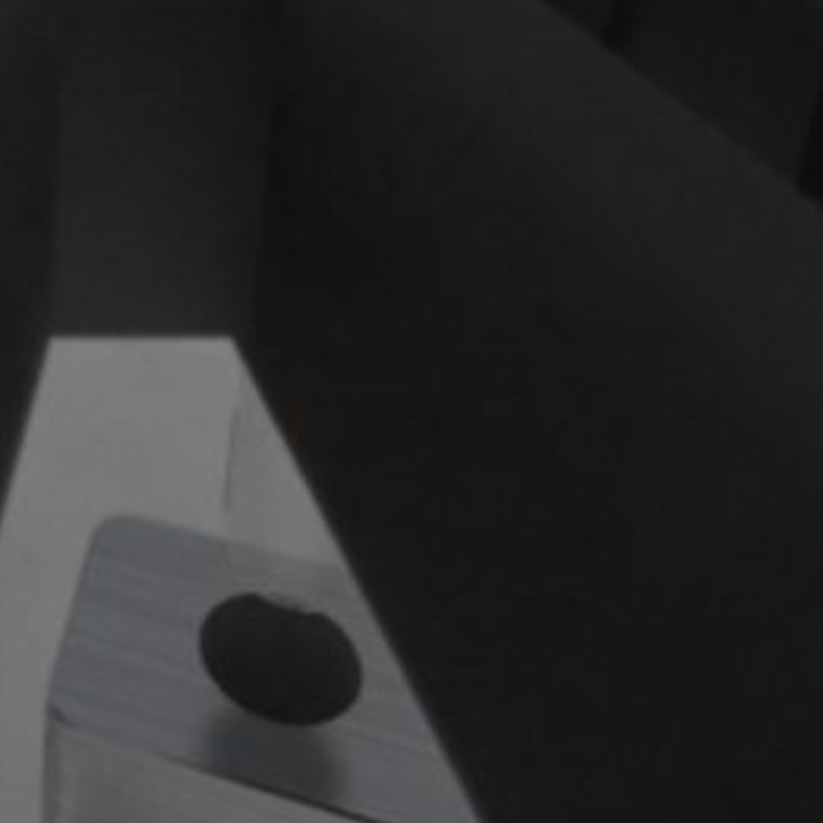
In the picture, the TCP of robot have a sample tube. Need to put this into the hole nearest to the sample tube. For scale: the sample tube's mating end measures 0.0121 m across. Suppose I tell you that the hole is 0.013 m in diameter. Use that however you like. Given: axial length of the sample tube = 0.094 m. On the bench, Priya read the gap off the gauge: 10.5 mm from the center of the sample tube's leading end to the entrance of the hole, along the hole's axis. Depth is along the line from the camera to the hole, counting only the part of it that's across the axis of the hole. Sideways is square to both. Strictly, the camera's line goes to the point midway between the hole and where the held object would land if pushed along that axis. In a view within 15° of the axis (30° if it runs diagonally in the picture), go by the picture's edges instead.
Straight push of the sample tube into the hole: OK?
Yes. It's lined up and straight, so slide it straight in.
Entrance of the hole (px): (279, 655)
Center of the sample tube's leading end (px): (295, 556)
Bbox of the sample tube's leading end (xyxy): [225, 505, 367, 611]
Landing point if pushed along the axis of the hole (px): (283, 658)
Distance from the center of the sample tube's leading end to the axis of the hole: 0.4 mm
